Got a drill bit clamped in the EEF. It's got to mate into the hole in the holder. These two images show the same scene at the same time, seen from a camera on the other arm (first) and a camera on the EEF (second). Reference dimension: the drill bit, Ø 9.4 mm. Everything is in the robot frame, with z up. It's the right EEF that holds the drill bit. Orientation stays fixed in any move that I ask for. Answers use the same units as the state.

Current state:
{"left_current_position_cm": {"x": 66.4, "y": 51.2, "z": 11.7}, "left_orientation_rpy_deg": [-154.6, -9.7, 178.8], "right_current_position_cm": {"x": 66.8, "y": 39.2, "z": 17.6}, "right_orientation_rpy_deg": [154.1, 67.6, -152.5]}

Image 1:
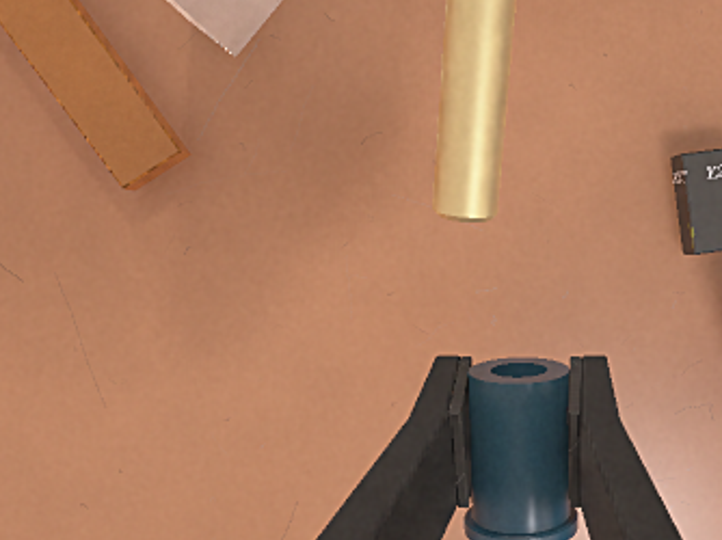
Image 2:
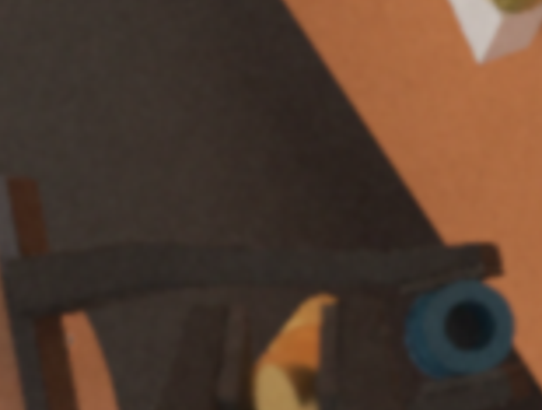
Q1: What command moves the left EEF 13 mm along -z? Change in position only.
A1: {"x": 0.0, "y": 0.0, "z": -1.3}
